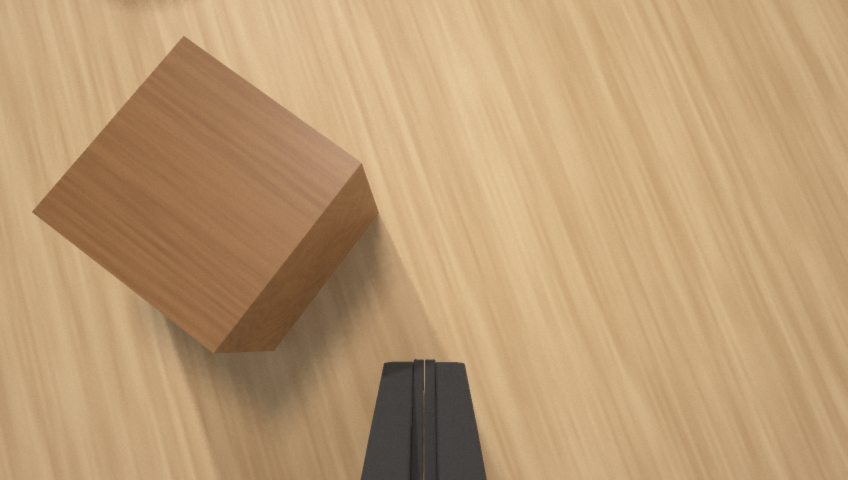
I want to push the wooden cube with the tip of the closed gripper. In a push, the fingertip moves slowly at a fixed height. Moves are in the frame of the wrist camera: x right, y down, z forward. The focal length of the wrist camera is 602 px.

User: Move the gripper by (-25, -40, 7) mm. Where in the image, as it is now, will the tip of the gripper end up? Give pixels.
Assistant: (305, 177)

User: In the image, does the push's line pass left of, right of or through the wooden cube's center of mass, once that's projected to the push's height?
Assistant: Right of it

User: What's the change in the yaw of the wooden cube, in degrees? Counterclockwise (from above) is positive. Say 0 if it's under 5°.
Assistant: 30
